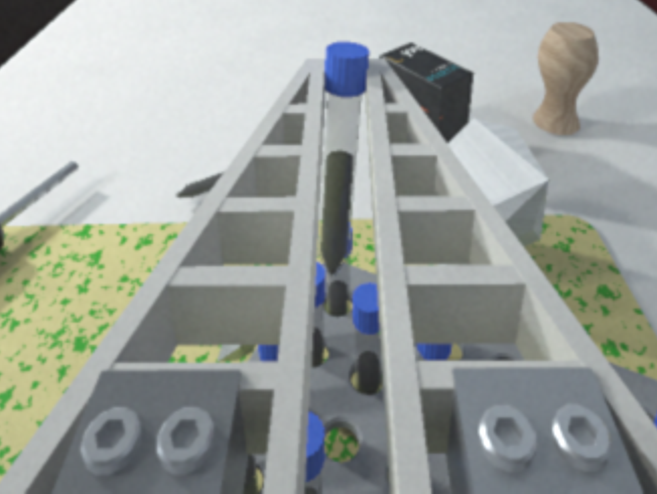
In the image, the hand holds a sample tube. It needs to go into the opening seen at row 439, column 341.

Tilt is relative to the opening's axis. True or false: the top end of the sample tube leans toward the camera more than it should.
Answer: False
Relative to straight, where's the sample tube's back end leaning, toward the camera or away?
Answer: It's leaning away from the camera.
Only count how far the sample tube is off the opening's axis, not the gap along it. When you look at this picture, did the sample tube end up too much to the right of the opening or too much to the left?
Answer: left
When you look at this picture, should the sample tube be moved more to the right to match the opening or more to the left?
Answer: right
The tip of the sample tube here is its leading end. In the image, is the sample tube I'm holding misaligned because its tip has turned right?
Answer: No
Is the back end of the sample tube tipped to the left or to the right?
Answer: right
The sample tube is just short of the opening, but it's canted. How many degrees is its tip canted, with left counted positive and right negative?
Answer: +4°
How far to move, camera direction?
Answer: 8.6 mm toward the camera.
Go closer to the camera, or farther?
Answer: Closer.
